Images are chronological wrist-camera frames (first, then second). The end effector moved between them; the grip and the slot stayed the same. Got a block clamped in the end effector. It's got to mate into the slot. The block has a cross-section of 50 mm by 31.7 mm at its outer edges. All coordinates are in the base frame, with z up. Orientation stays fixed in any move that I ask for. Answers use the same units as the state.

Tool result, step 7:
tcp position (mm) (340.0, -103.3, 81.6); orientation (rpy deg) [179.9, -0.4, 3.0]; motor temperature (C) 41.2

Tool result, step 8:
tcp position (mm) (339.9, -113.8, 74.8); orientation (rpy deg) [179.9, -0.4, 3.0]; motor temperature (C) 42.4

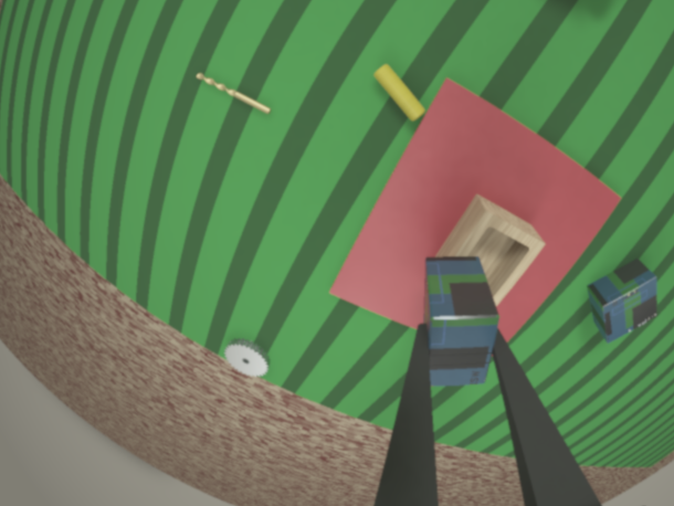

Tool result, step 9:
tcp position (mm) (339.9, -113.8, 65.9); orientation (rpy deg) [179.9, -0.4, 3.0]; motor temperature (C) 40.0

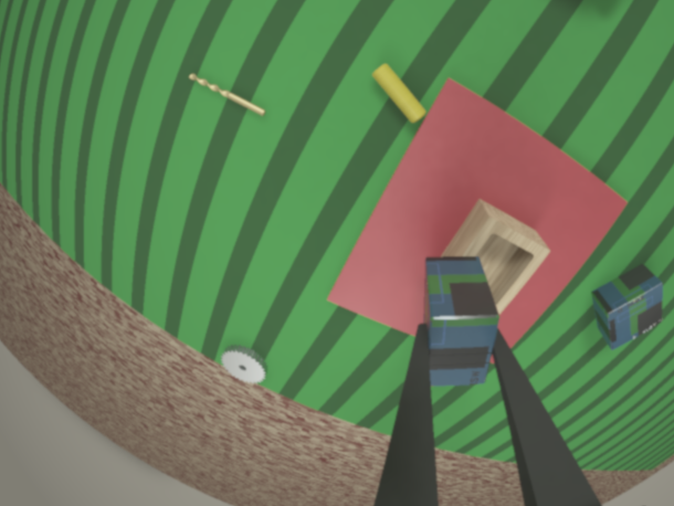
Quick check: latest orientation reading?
[179.9, -0.4, 3.0]
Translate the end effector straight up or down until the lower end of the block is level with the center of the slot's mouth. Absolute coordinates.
(339.9, -113.8, 65.6)
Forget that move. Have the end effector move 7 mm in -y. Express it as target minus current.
(0.0, -7.0, 0.0)
